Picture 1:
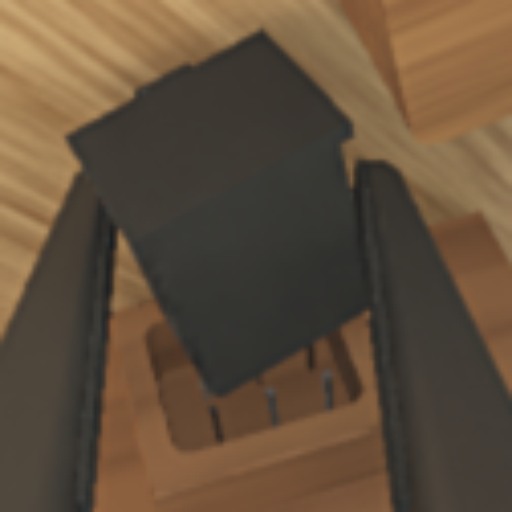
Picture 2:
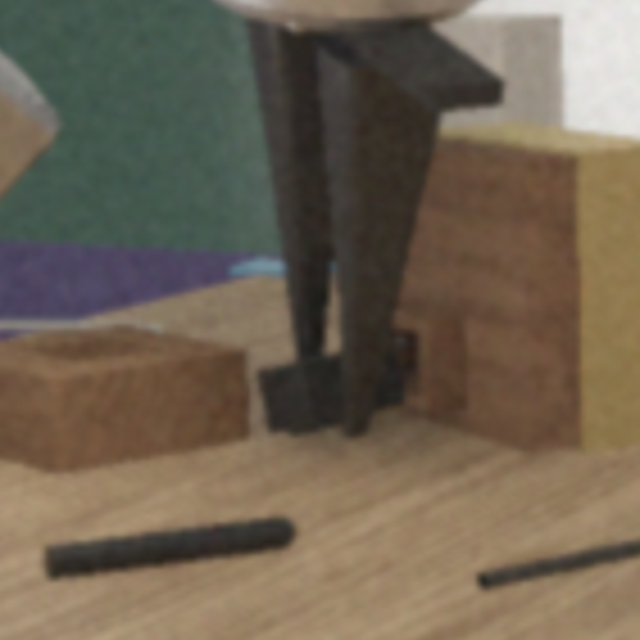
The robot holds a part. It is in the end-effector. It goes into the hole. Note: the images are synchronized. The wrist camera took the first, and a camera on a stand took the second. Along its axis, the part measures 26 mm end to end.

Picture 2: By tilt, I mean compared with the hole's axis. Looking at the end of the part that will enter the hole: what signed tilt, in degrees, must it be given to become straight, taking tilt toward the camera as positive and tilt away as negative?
6°
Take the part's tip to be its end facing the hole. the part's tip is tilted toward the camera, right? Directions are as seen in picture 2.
no
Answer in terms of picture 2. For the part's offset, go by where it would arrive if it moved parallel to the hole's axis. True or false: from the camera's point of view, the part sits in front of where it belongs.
False
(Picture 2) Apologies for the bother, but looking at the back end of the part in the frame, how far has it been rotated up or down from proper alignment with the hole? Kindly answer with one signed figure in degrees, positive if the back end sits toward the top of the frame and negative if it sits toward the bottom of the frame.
-6°
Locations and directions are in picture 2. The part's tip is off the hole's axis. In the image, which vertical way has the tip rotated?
Up
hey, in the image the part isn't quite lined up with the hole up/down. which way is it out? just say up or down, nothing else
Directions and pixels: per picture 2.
down
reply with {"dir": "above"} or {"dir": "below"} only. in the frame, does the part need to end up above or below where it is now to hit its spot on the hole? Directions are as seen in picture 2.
{"dir": "above"}
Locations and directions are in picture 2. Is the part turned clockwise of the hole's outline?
No.
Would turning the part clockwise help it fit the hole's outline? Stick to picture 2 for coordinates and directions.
Yes.
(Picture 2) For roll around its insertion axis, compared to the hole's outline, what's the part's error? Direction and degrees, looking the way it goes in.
Counterclockwise 12°
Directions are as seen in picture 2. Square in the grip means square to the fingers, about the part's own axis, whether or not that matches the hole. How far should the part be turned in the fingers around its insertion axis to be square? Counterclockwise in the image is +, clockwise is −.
-27°
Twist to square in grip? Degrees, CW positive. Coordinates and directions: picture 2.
+27°
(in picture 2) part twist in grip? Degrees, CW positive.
-27°
